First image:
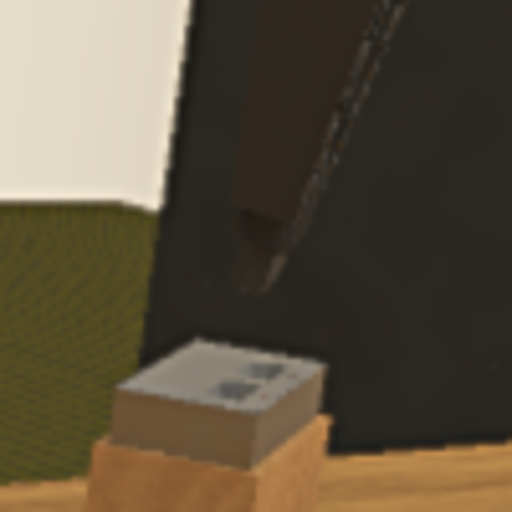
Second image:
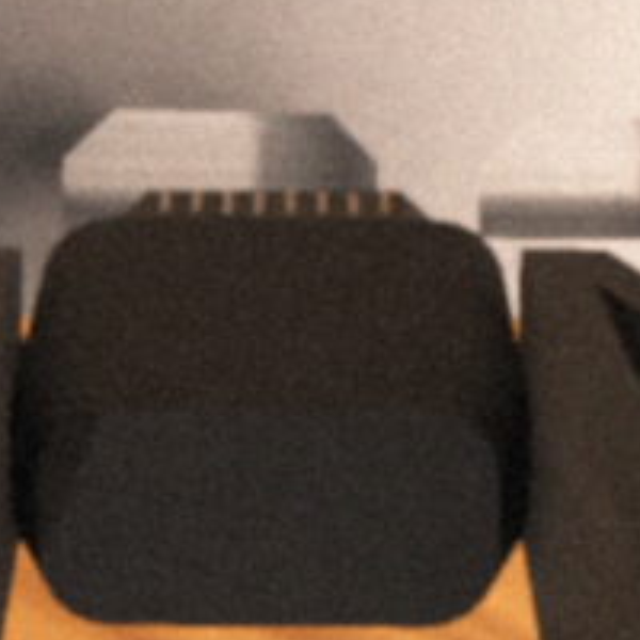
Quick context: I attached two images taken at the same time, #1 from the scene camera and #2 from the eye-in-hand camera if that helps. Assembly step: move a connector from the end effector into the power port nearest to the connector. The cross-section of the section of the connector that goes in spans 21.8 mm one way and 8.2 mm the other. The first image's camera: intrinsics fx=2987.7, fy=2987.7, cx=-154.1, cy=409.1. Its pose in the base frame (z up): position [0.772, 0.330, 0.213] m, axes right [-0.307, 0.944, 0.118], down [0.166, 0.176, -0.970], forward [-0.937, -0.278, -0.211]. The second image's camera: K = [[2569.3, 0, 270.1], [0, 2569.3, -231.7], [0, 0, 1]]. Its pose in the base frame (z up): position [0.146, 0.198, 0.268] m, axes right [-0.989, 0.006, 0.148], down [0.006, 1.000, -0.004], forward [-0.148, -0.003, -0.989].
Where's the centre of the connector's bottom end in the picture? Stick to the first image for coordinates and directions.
[253, 277]

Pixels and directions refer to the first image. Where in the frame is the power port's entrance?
[232, 390]

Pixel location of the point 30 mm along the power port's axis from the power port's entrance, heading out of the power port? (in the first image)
[252, 257]

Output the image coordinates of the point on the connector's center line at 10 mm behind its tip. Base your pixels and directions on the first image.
[267, 236]

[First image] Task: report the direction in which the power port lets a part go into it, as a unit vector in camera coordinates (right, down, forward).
[-0.12, 0.97, 0.21]

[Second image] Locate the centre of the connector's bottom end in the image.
[275, 252]

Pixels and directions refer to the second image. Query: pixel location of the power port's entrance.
[221, 174]

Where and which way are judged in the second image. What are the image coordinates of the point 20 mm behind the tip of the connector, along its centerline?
[271, 396]

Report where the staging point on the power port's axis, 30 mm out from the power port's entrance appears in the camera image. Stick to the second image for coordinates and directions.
[287, 251]

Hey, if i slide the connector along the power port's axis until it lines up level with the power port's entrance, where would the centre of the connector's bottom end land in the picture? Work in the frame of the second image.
[220, 186]

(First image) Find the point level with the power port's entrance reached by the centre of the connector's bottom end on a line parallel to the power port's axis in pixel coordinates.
[236, 390]

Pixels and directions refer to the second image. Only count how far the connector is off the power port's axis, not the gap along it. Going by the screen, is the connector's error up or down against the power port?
The error is down on the screen.

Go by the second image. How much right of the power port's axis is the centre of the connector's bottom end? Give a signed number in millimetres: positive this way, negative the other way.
-0.1

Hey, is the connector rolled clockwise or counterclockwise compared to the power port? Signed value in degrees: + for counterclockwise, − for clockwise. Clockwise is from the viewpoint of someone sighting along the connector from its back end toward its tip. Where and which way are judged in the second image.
+3

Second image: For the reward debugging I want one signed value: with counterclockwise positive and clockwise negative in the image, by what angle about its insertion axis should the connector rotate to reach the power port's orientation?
-3°

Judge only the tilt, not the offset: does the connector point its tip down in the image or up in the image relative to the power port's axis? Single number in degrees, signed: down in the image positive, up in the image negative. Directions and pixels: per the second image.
-12

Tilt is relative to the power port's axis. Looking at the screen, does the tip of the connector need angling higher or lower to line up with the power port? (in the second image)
Lower

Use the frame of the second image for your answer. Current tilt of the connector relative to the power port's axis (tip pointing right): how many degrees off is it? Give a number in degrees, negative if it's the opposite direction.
+9

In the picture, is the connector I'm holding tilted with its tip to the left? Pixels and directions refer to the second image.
No

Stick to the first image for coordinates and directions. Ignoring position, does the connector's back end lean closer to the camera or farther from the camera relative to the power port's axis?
Closer

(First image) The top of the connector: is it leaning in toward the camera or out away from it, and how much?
In toward the camera, 11 degrees

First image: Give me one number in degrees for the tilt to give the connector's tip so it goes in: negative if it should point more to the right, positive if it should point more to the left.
-10°

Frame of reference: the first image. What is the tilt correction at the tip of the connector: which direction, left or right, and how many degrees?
Right, 10°
